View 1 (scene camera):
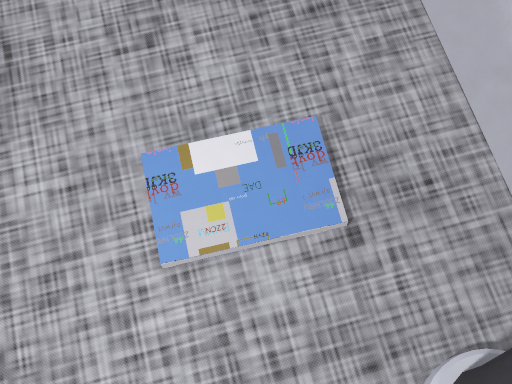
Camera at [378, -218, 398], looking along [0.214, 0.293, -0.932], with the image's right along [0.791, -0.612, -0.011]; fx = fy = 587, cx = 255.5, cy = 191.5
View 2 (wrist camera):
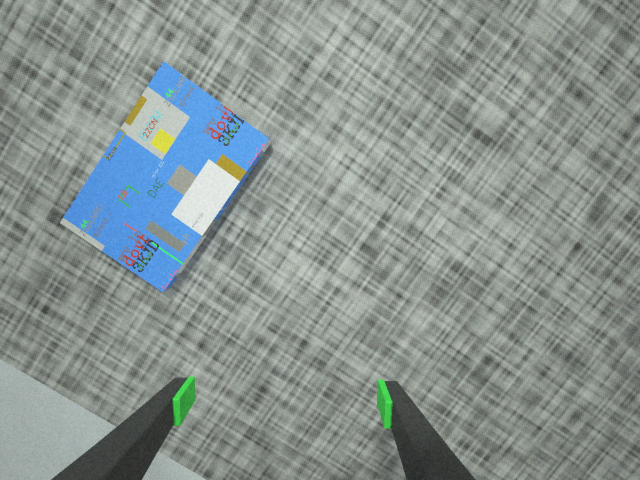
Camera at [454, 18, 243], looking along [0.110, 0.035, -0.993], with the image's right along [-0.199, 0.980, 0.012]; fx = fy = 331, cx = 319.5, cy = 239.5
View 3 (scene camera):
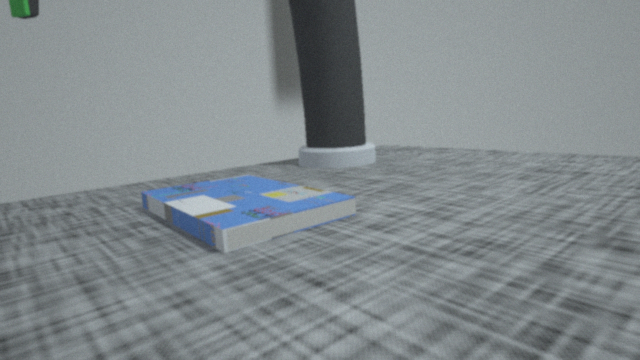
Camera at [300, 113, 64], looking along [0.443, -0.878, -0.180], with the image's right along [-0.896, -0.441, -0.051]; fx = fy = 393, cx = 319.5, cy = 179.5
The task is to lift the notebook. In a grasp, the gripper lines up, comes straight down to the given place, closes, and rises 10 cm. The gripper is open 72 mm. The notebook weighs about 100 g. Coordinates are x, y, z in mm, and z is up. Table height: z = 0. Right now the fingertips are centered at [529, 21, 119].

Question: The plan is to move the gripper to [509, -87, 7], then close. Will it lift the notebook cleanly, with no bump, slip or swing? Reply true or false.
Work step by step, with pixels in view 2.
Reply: Open fingertips: [107, 246] and [208, 249]
Their height above the table: 7 mm
Way in: a finger hits the notebook at [102, 251].
Answer: false

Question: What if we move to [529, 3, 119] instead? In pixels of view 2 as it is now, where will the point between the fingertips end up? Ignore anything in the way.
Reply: [241, 381]

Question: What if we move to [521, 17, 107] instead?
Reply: [283, 352]

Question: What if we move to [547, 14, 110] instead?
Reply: [263, 410]

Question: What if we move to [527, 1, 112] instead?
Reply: [241, 366]

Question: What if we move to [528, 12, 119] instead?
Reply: [265, 381]

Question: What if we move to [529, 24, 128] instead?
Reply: [291, 404]
